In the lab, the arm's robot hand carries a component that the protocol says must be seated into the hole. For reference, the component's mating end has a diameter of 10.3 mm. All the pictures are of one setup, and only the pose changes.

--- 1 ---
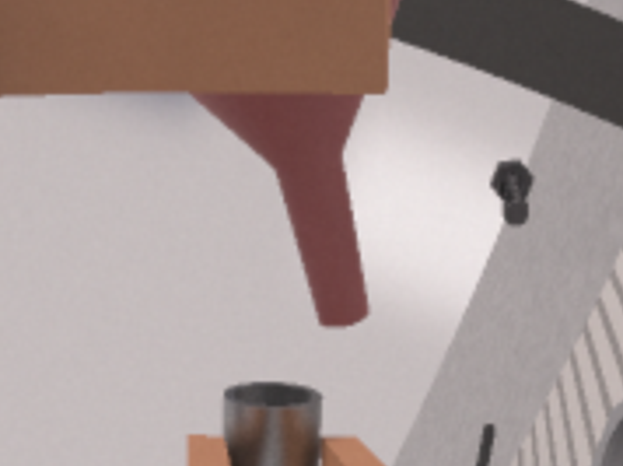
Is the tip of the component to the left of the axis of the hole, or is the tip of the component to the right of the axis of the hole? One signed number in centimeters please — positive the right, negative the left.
1.06

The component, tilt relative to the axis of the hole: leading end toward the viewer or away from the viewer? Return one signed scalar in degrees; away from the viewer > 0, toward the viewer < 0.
13

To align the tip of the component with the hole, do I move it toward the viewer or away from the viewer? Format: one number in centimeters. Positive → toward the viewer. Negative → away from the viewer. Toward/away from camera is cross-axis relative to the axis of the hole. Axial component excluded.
0.25
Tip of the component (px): (344,316)
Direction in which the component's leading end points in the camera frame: [0.26, 0.91, 0.33]

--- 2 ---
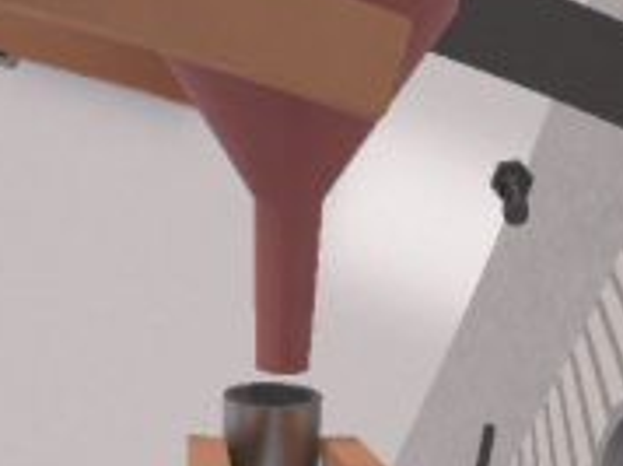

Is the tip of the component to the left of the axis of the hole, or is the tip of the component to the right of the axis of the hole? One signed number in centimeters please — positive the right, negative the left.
0.12

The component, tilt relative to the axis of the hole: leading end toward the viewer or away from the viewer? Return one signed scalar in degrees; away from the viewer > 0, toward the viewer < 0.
1

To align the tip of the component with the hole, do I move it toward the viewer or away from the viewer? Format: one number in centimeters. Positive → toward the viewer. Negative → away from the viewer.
-0.34
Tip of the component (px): (281,367)
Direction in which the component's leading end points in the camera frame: [-0.02, 0.98, 0.18]

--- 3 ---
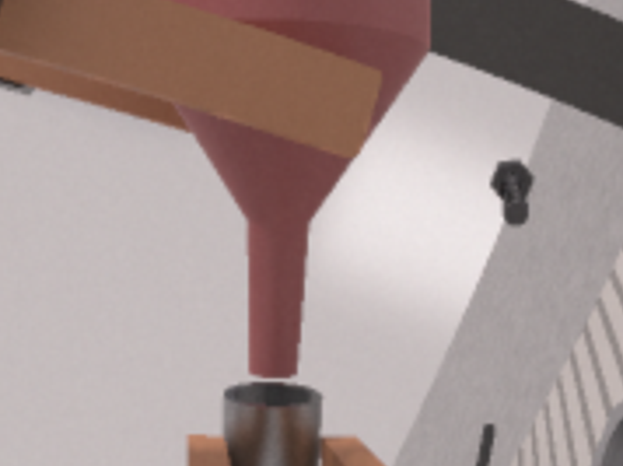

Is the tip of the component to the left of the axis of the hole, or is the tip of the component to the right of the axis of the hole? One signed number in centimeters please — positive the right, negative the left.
-0.01

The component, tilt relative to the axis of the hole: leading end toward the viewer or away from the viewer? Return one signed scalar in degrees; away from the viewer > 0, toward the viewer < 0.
0

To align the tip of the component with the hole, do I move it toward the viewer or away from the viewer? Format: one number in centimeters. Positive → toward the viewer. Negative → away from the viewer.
0.98
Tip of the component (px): (273,372)
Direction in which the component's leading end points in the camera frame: [-0.02, 0.99, 0.16]
